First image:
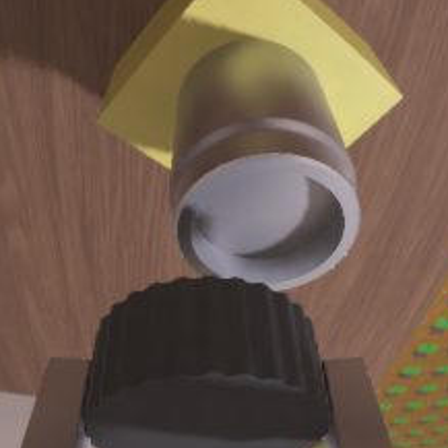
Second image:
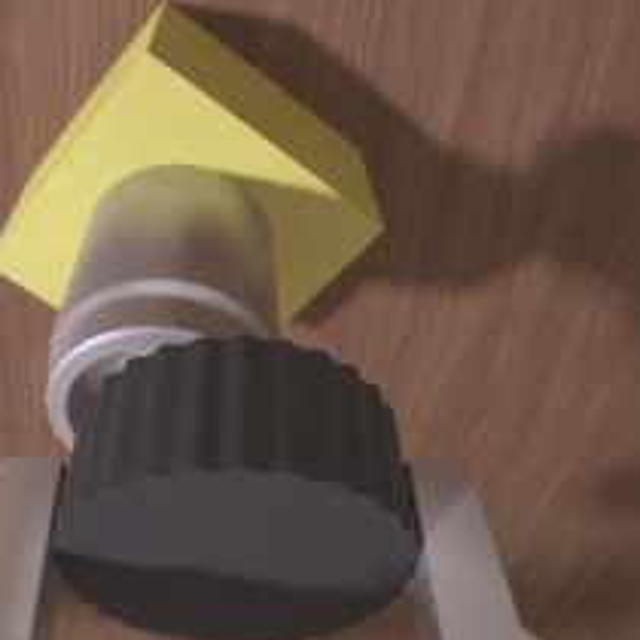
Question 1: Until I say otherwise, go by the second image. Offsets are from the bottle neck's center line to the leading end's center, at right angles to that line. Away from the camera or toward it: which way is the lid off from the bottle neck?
toward

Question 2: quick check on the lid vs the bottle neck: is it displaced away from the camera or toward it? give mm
toward the camera, 16.7 mm

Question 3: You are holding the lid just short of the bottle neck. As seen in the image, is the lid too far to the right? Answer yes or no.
Yes

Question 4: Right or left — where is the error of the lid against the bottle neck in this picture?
Right

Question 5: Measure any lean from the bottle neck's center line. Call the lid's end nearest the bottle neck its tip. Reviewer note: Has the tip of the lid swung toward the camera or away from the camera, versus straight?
The tip has swung 2.4° toward the camera.
